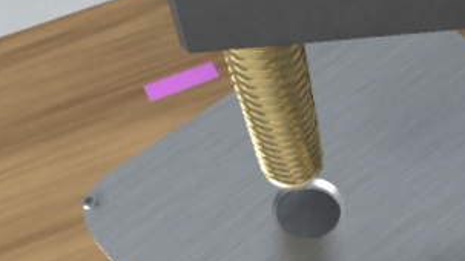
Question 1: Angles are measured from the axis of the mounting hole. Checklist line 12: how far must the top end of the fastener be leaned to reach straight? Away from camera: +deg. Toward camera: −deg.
6.1°

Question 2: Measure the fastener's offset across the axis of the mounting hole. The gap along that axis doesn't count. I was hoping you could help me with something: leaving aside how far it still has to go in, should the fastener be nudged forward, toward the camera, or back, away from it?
forward

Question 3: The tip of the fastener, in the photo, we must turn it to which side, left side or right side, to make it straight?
left

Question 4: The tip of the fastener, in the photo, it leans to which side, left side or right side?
right

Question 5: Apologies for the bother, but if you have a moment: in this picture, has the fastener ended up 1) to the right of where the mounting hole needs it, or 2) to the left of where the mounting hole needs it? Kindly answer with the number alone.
2

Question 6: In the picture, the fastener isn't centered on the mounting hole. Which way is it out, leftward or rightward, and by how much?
Leftward, 2.4 mm
